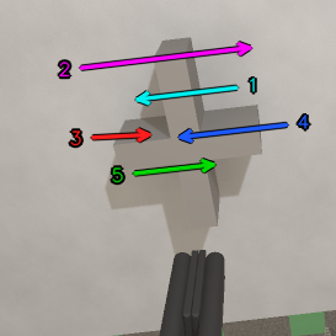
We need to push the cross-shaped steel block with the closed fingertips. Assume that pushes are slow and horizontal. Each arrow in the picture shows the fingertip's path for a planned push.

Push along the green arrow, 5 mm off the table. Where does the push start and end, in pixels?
From (135, 173) to (212, 164)

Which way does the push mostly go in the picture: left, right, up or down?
right

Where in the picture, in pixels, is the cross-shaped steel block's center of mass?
(190, 136)

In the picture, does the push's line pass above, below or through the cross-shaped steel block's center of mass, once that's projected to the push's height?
Below it

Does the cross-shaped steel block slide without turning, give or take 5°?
No
